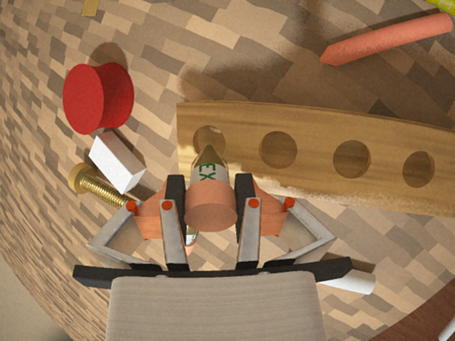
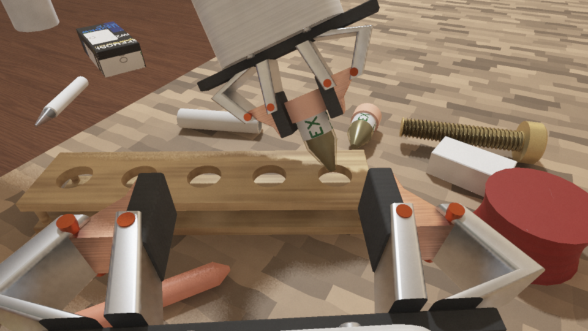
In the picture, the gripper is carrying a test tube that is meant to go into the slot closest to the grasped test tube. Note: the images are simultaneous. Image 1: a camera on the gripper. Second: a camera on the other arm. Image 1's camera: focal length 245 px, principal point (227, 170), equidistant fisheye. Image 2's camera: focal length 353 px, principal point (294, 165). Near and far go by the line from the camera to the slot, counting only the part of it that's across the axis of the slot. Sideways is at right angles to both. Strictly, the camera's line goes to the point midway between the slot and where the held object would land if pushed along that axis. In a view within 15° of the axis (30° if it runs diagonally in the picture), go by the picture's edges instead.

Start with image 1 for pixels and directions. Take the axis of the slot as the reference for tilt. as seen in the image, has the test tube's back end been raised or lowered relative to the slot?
it's been lowered.

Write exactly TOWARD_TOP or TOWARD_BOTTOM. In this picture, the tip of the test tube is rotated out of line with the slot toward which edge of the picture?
TOWARD_TOP

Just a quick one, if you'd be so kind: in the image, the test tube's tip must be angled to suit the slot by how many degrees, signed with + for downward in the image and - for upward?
+34.3°

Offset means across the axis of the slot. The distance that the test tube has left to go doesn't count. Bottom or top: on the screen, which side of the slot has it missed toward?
bottom

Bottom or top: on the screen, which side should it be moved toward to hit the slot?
top

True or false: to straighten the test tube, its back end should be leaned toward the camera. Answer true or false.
false

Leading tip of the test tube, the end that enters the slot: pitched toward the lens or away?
Away

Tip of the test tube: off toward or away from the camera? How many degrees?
Away, 6.8°
